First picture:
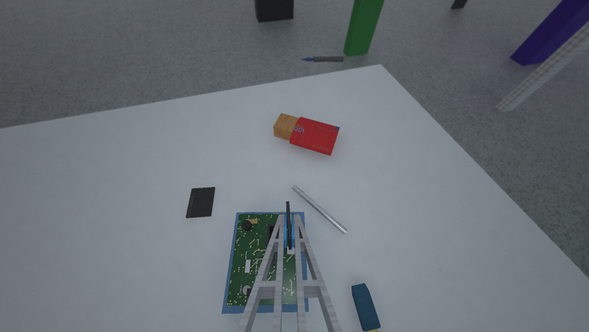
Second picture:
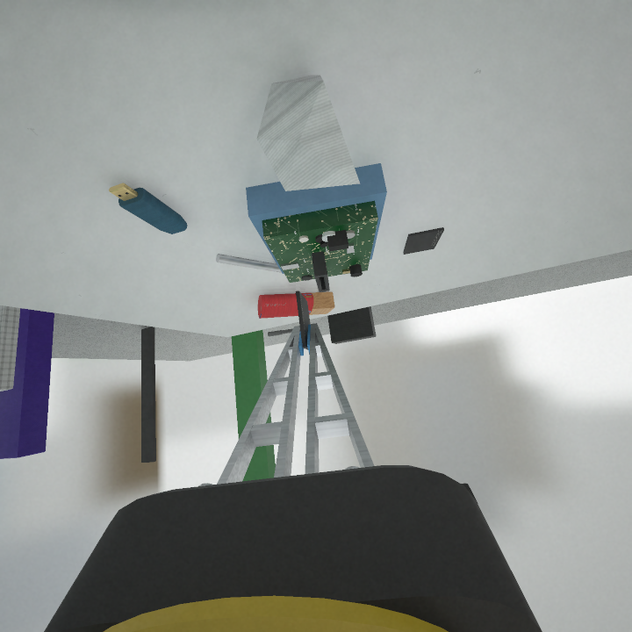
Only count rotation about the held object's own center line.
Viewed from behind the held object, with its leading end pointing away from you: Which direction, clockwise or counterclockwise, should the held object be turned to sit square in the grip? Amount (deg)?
4 deg clockwise
